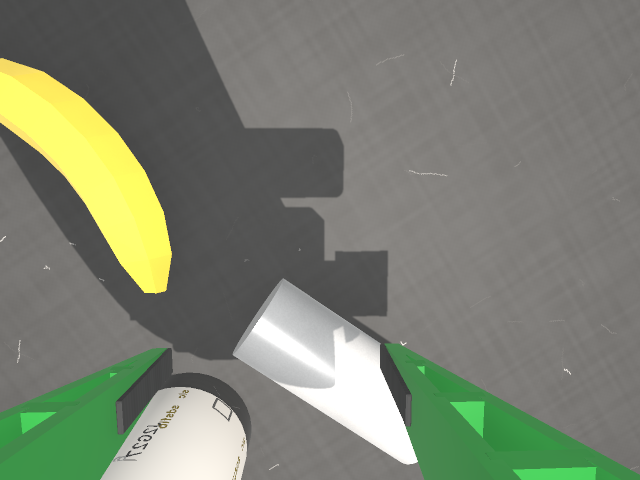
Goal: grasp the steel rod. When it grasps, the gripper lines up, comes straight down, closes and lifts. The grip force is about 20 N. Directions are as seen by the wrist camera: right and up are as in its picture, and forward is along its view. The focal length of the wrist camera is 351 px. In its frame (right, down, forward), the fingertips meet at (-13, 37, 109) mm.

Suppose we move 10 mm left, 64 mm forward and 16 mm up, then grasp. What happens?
A finger catches its edge, and pushes it aside.
